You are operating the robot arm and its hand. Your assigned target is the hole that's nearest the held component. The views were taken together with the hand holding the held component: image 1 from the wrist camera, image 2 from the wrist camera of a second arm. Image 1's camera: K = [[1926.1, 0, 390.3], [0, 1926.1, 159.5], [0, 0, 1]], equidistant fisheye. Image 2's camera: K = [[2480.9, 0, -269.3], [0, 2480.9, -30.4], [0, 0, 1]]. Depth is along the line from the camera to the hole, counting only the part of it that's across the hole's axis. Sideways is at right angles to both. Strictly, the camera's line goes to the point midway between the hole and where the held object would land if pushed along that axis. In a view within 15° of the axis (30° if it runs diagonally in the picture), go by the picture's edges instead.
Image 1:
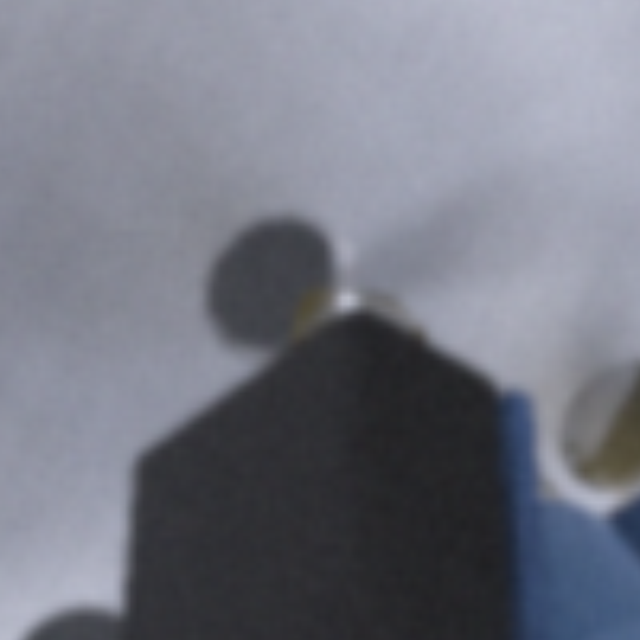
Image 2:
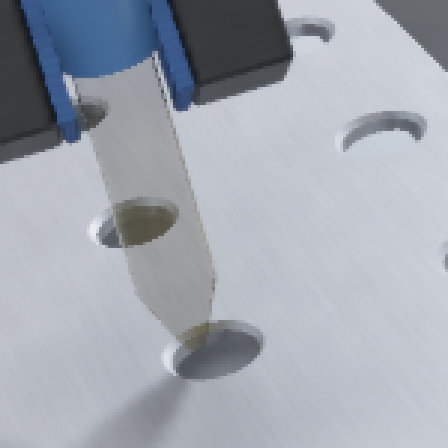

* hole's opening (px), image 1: (282, 289)
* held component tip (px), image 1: (315, 301)
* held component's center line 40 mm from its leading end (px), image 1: (513, 567)
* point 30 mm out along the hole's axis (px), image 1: (430, 452)
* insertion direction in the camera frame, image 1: [-0.38, -0.31, 0.87]
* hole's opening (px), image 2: (213, 349)
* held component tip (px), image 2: (195, 345)
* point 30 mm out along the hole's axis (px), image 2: (155, 152)
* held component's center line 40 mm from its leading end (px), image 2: (113, 70)
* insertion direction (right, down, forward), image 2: [0.31, 0.88, 0.36]
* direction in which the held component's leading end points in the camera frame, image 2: [0.31, 0.90, 0.31]
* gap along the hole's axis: 1.8 mm
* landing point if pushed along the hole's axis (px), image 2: (198, 357)
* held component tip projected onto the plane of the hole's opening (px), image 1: (308, 293)

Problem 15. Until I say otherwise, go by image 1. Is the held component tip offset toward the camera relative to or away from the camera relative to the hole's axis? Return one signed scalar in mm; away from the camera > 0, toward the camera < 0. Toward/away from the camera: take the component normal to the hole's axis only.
1.9

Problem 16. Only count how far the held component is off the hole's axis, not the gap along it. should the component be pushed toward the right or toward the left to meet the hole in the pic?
toward the left

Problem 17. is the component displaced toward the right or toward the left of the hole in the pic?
toward the right

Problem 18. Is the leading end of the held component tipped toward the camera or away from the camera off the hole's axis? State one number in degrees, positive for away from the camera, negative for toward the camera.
-1

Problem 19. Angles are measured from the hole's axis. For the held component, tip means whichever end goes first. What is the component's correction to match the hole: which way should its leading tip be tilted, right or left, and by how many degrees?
Left, 3 degrees

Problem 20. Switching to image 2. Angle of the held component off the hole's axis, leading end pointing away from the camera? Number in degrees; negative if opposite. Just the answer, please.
-4

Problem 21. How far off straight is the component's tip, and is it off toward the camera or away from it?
4°, toward the camera
